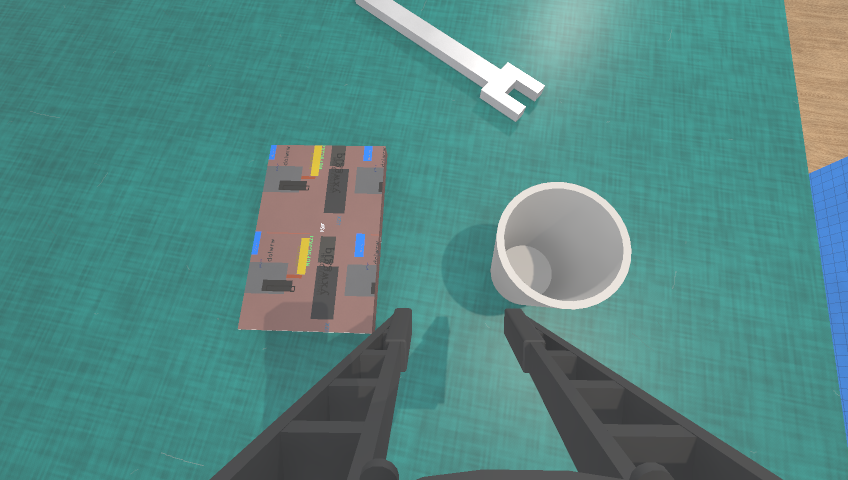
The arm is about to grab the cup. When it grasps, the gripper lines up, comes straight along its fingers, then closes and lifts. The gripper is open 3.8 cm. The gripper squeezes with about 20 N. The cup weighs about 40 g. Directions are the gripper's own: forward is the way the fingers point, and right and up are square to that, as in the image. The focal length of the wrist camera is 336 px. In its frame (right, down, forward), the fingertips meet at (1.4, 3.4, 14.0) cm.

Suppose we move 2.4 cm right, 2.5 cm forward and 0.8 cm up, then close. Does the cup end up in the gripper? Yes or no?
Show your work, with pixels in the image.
Open fingertips: (465, 285) and (544, 285)
Their height above the table: 6.1 cm
Way in: a finger hits the cup at (561, 306).
Answer: No

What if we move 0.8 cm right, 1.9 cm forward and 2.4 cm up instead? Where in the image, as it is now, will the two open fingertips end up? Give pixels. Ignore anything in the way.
(431, 254) and (514, 254)

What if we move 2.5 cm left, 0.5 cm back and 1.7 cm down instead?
(350, 365) and (442, 365)

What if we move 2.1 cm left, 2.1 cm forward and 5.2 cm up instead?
(367, 195) and (450, 195)

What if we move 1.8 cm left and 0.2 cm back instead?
(369, 322) and (461, 323)

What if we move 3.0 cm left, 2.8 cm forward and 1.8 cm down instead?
(356, 334) and (431, 334)

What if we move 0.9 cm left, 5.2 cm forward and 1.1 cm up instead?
(401, 266) and (468, 266)

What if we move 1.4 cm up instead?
(411, 288) and (504, 288)

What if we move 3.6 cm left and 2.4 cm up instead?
(322, 264) and (415, 264)
